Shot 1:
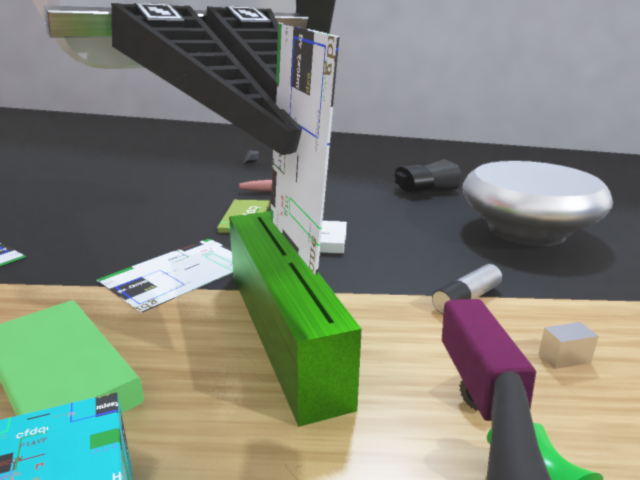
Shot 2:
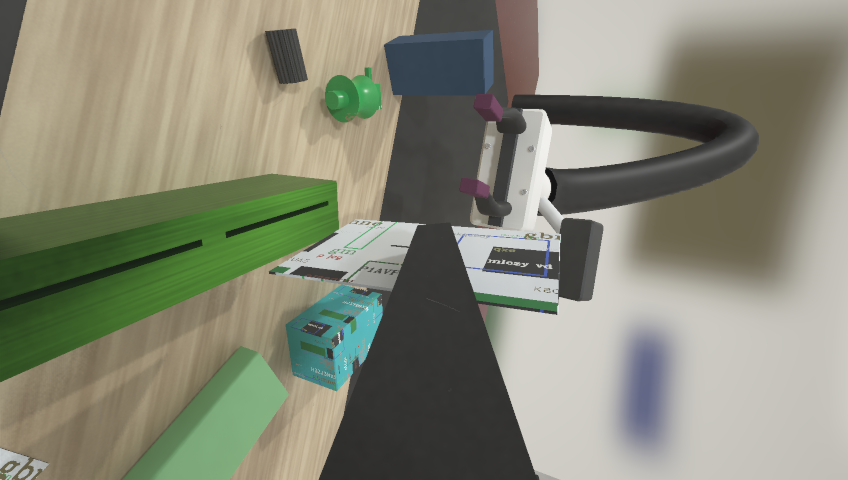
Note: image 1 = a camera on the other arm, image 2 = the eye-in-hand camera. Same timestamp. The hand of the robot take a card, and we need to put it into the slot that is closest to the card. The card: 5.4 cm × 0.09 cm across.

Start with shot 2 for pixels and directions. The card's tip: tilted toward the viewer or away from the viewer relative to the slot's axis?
Toward
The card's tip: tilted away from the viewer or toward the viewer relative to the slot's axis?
Toward
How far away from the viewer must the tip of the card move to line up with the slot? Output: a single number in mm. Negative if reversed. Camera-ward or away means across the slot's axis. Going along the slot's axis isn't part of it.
2
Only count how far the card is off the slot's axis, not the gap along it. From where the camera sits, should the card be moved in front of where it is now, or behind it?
behind
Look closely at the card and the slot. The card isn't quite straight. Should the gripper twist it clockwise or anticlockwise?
clockwise
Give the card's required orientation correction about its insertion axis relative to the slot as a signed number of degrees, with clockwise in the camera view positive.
4°
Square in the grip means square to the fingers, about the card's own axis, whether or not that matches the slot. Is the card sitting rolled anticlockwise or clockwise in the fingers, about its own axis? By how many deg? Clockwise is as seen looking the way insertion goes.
13° clockwise
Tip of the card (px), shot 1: [291, 244]
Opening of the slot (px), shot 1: [308, 289]
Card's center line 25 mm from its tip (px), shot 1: [294, 189]
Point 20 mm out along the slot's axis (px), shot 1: [308, 248]
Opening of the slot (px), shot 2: [285, 216]
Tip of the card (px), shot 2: [319, 241]
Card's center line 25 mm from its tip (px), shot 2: [378, 247]
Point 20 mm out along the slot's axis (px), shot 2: [325, 222]
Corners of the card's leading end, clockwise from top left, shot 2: [271, 269], [353, 220], [354, 222], [271, 271]
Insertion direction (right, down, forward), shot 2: [-0.92, -0.15, 0.37]
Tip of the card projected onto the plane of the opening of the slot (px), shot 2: [277, 233]
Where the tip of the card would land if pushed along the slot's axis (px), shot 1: [292, 286]
